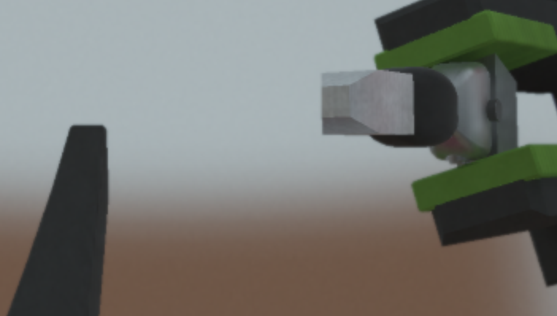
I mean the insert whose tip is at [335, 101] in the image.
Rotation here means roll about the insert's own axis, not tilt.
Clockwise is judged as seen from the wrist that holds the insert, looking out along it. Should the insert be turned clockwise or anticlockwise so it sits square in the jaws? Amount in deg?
clockwise, 16°
